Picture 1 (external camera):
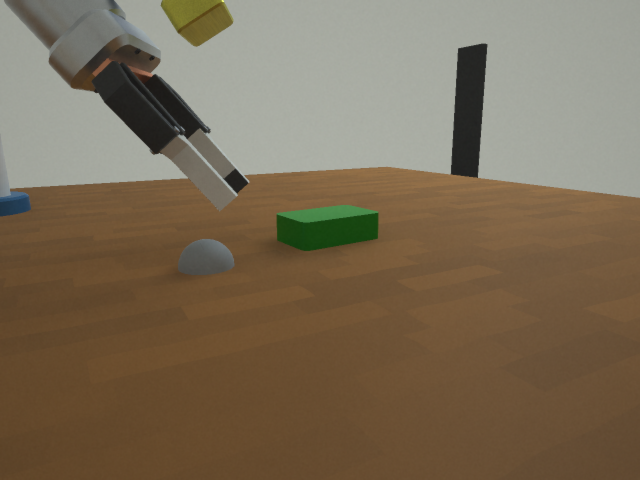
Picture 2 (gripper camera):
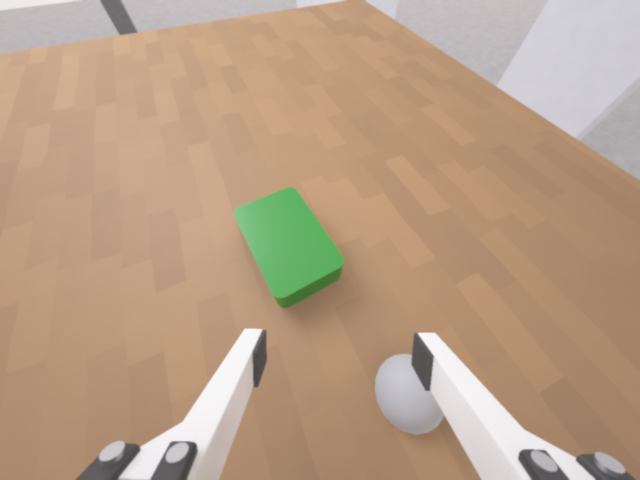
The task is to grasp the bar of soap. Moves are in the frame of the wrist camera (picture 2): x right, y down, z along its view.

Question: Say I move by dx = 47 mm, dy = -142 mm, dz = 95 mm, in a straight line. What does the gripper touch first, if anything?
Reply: Nothing

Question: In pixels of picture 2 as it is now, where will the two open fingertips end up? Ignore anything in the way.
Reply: [344, 136] and [424, 137]
